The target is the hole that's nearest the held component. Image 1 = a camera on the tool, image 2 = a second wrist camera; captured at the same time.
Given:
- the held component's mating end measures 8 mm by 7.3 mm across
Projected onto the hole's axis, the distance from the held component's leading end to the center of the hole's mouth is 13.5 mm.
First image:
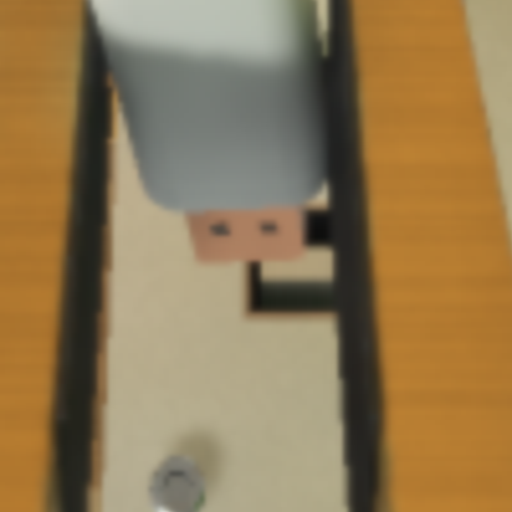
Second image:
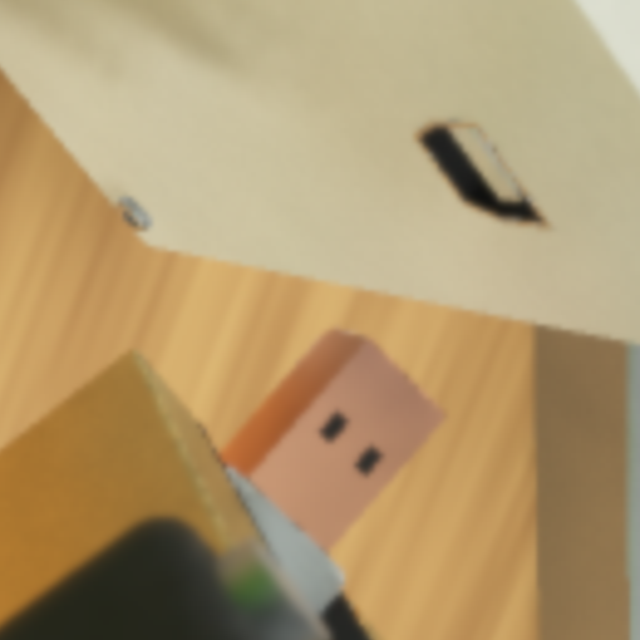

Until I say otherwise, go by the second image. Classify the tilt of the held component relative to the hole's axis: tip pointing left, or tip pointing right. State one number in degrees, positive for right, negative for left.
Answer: -4
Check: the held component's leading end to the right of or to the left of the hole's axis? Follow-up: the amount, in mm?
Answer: right, 4.4 mm
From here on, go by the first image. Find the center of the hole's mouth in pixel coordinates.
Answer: [301, 259]
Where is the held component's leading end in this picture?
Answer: [250, 210]
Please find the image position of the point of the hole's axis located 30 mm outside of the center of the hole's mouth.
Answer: [312, 88]
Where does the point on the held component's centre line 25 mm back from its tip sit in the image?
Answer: [217, 42]
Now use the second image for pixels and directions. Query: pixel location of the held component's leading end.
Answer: [379, 365]
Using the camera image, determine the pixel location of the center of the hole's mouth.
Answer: [475, 173]
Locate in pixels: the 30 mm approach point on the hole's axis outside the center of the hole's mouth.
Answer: [153, 496]
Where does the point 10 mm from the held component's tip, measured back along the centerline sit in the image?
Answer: [278, 482]
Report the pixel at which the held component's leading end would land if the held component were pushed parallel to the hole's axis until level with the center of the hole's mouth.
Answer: [524, 220]
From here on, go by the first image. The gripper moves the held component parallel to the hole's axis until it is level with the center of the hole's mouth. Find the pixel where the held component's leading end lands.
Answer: [249, 281]
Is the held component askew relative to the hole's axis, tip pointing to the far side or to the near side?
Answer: near side
